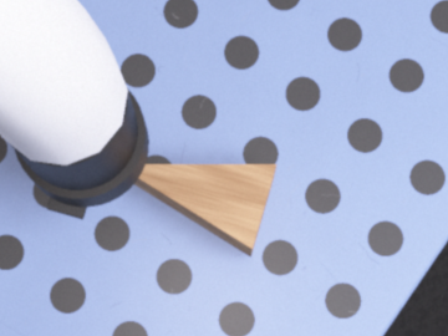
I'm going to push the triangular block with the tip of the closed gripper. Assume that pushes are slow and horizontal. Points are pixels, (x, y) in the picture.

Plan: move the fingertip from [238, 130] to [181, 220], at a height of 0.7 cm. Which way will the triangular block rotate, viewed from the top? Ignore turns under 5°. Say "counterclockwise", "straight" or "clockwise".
counterclockwise
